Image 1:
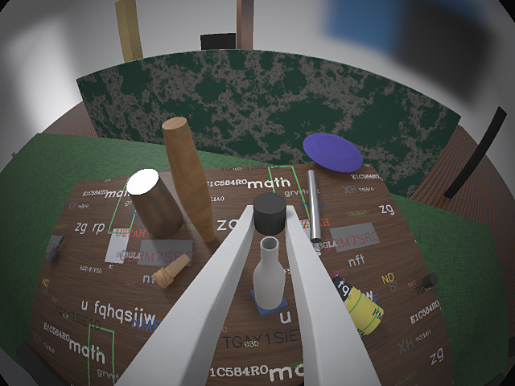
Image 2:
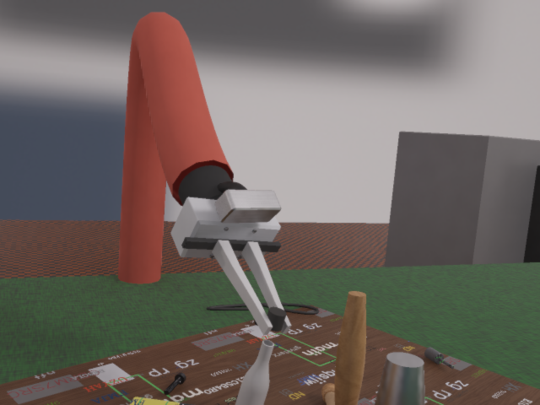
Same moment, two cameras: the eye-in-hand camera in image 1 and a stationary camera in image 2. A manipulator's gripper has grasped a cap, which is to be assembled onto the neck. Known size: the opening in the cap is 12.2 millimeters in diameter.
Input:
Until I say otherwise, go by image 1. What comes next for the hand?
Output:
It's lined up and straight, so push it straight on.
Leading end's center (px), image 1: [269, 224]
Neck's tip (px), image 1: [269, 243]
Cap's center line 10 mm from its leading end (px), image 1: [269, 210]
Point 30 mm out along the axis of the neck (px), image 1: [269, 205]
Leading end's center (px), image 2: [273, 326]
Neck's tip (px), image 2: [268, 343]
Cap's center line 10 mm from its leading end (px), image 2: [276, 317]
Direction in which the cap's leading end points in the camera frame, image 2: [-0.27, 0.93, 0.24]
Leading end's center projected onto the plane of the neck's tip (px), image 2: [268, 342]
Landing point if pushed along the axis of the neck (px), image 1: [269, 243]
